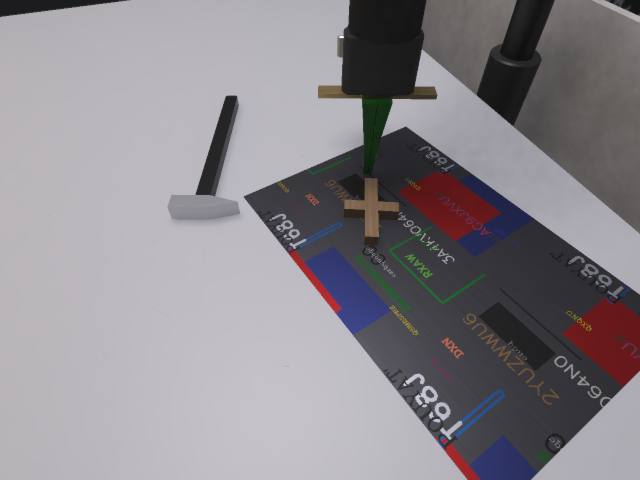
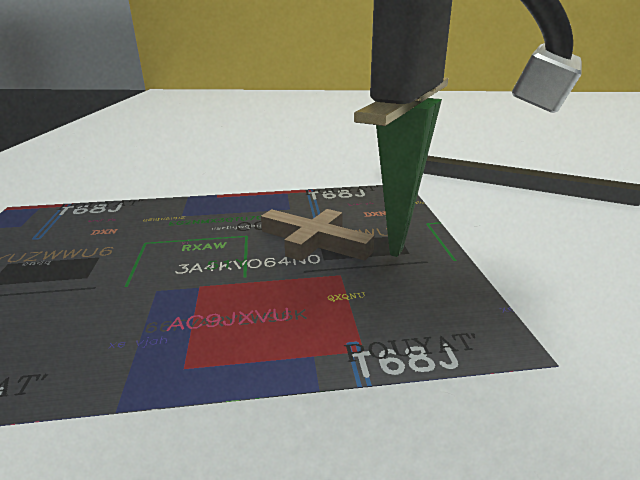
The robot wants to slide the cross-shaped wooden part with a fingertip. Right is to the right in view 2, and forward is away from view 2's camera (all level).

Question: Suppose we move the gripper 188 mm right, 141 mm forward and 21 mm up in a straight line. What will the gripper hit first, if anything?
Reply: Nothing
